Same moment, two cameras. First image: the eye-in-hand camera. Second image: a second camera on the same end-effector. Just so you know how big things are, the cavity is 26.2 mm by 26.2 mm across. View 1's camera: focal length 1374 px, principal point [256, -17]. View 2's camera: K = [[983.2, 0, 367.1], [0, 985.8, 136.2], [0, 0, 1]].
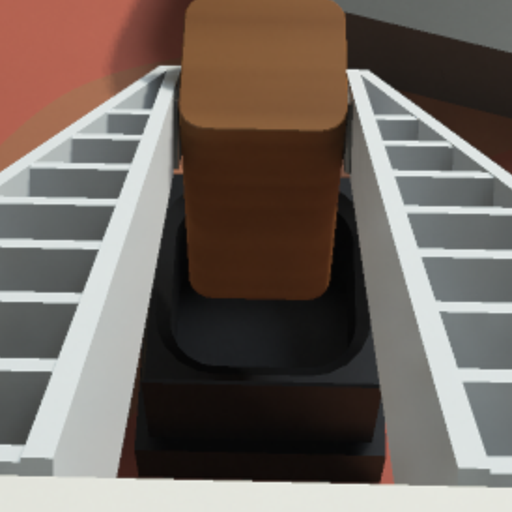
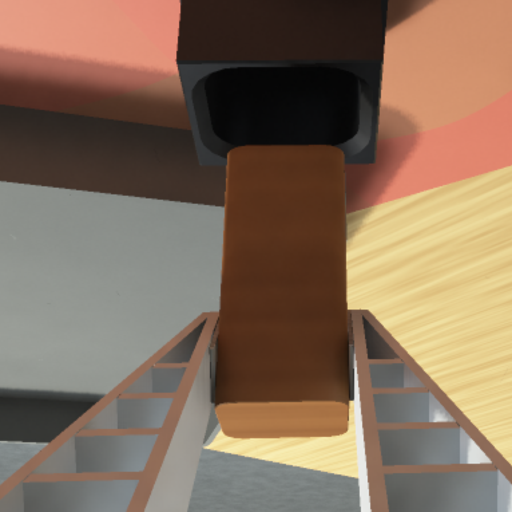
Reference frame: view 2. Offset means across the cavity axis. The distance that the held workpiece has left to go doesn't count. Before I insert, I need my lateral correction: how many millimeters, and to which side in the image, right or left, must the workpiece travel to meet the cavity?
0.6 mm, left
